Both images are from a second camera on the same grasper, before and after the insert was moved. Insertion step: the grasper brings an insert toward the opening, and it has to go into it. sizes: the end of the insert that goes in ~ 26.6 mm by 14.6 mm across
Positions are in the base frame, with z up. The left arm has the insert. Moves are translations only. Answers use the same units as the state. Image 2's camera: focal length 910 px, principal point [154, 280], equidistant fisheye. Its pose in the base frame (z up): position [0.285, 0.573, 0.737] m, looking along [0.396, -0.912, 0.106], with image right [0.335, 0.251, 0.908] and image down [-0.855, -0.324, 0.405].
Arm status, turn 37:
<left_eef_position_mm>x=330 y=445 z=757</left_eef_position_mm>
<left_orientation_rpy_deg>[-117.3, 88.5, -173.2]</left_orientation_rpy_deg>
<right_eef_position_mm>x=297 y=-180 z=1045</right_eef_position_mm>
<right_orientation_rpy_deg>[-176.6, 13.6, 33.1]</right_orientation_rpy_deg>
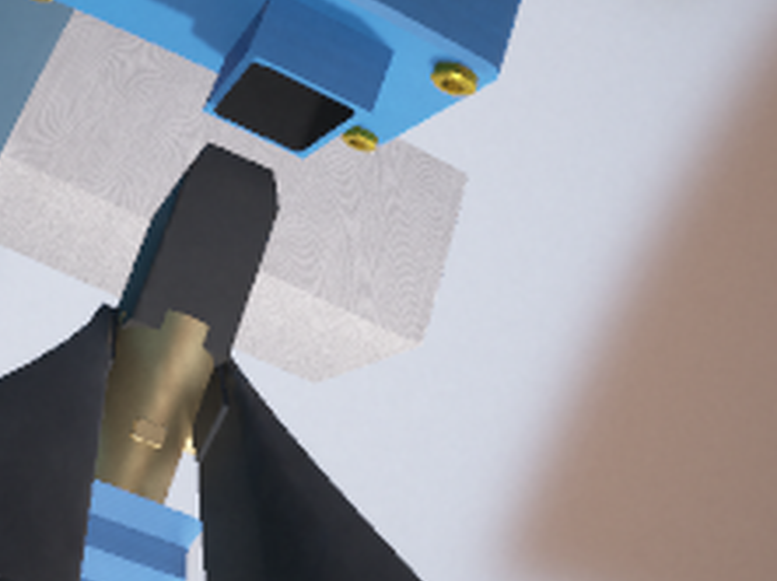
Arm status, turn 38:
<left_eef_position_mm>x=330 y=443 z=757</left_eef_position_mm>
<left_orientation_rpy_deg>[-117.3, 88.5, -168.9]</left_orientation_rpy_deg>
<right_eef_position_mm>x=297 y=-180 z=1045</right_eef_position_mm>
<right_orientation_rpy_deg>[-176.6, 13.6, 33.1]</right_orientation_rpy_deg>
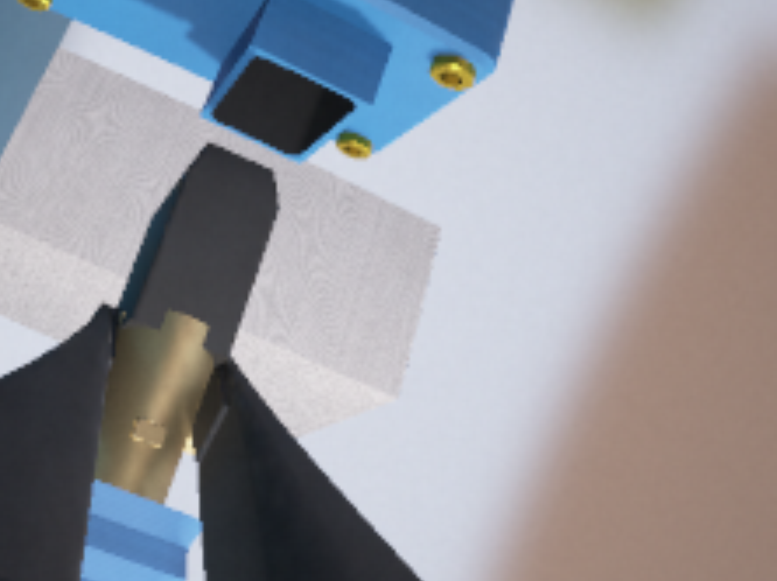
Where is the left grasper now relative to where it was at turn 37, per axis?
x=0 y=-2 z=0

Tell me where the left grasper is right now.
x=330 y=443 z=757

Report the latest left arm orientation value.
[-117.3, 88.5, -168.9]
